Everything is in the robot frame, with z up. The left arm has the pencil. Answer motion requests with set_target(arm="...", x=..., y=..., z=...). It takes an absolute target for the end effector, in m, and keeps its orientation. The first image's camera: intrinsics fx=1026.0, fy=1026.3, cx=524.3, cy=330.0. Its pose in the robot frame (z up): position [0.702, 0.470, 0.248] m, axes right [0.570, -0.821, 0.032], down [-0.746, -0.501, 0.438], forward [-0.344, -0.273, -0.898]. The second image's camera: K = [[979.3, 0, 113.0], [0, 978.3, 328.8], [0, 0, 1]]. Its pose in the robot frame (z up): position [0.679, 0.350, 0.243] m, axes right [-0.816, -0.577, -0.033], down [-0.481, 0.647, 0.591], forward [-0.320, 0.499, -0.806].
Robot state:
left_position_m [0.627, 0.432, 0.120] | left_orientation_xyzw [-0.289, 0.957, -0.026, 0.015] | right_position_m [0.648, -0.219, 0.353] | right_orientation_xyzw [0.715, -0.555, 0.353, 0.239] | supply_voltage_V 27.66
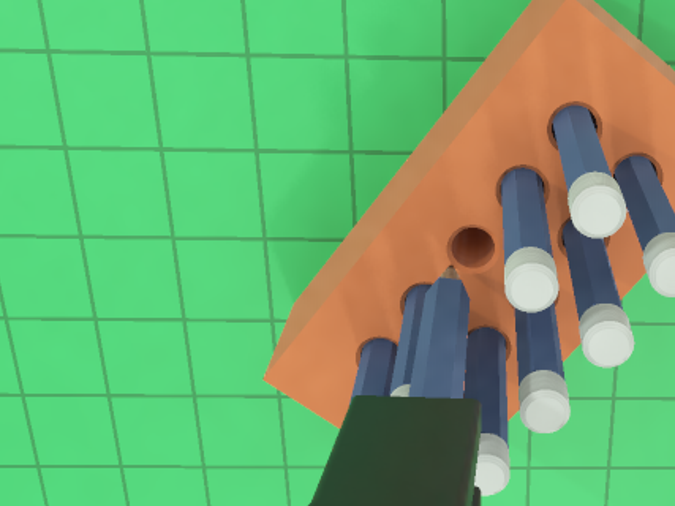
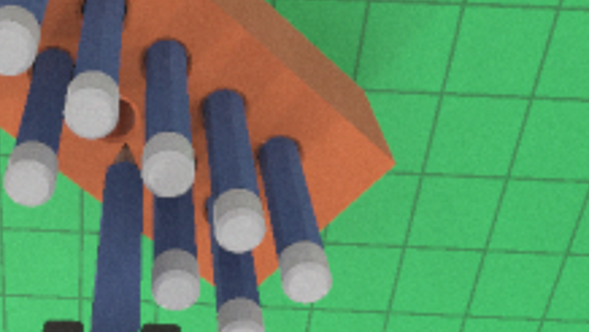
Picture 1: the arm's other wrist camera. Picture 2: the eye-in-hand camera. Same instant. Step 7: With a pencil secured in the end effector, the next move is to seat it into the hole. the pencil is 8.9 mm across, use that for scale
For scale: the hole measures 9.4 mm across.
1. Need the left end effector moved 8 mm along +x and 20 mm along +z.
set_target(arm="left", x=0.635, y=0.432, z=0.140)
